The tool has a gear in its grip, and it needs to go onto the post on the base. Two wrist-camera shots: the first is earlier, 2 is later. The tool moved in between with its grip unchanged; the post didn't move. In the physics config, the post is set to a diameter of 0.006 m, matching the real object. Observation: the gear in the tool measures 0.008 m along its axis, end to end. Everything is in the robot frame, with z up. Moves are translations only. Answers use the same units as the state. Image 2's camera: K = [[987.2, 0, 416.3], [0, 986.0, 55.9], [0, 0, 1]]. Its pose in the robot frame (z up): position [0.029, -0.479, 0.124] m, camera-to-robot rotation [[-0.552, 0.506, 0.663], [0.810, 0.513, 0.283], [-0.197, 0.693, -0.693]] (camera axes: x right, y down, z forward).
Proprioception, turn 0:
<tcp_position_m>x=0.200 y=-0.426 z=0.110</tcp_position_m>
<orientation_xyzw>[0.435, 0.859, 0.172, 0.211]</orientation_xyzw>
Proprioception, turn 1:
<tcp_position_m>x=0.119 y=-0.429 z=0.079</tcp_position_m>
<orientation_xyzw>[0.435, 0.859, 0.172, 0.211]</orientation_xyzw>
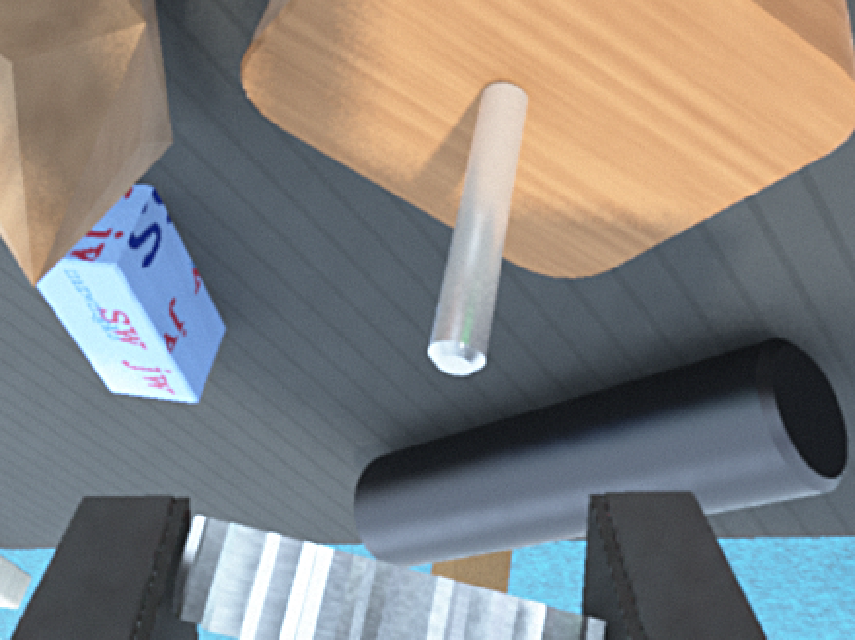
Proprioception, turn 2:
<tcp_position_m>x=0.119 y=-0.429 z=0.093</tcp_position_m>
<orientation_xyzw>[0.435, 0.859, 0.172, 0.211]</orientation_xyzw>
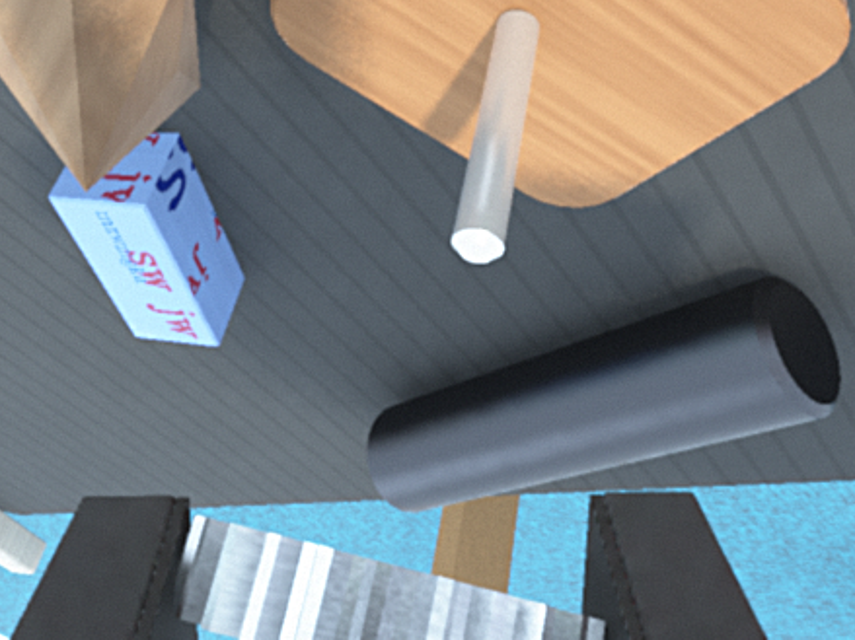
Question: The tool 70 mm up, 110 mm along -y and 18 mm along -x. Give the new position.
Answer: x=0.101 y=-0.539 z=0.163

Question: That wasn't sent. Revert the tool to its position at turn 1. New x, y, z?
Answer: x=0.119 y=-0.429 z=0.079
